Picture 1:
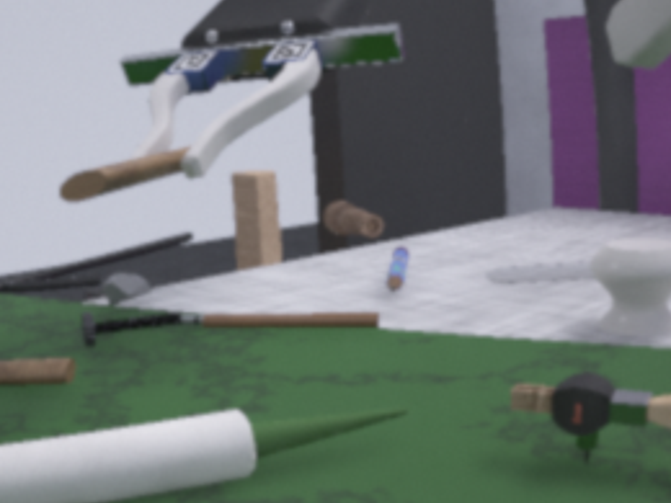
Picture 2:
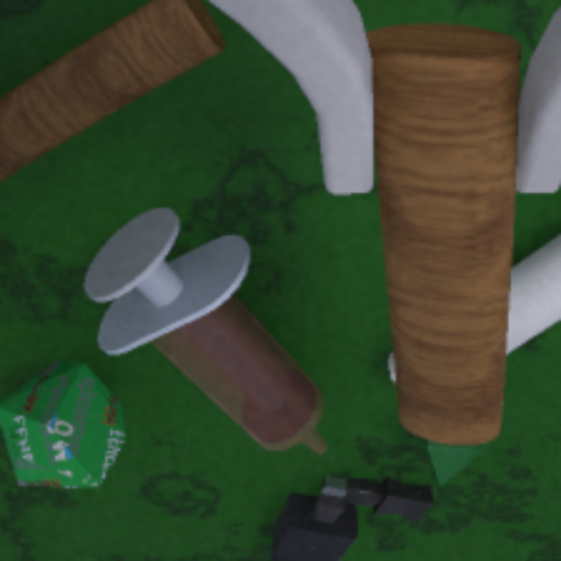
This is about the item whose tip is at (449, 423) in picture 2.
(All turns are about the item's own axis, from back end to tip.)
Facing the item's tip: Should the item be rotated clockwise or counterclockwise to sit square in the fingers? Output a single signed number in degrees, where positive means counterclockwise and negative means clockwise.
-15
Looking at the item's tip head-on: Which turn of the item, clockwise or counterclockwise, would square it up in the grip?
clockwise
